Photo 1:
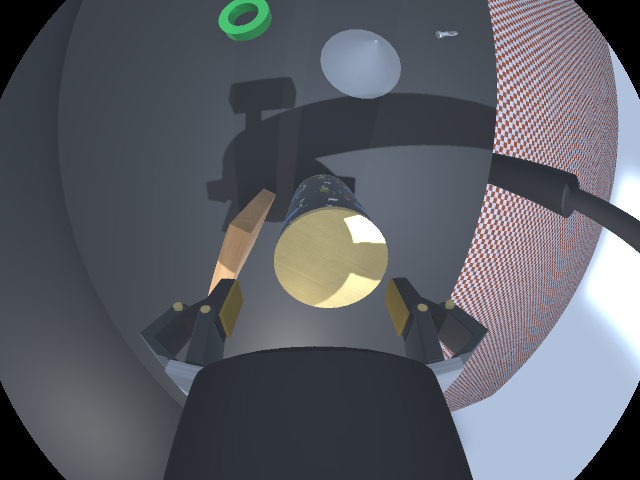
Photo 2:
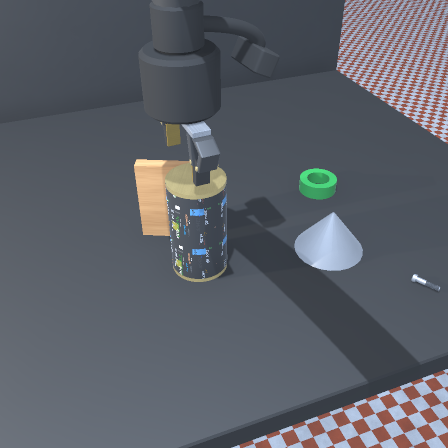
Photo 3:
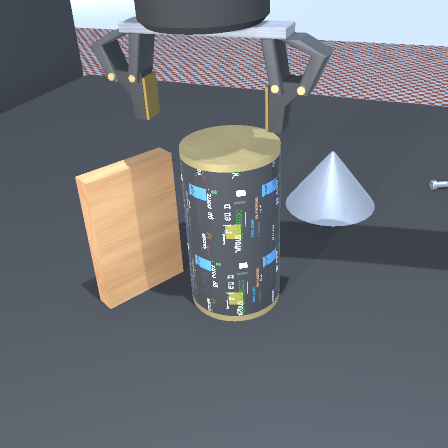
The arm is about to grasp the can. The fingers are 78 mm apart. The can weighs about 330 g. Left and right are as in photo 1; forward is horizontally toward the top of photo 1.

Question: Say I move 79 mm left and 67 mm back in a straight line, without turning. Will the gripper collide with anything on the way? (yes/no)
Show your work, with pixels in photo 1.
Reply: Path of the gripper's tip: [313, 291] to [213, 355]
Height above the table: 138 mm to 138 mm
Nothing is in the way.
Answer: no
